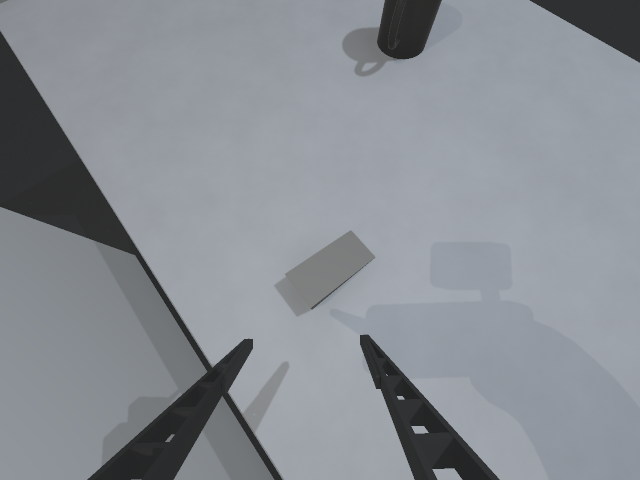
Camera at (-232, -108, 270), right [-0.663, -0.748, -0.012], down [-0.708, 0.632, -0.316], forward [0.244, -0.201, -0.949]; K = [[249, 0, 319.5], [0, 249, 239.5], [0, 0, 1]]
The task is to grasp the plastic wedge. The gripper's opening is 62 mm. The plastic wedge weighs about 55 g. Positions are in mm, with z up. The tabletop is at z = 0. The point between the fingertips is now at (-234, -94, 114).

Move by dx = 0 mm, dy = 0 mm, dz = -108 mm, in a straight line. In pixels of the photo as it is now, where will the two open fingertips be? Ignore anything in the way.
(282, 334) and (344, 332)

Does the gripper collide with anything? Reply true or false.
false
